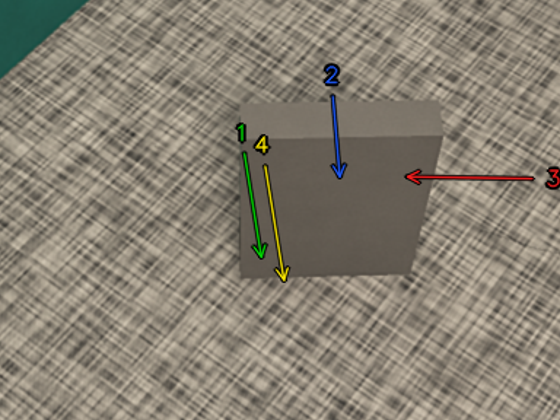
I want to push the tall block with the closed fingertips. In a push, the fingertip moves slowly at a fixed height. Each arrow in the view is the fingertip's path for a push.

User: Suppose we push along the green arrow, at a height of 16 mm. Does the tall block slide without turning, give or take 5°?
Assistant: No
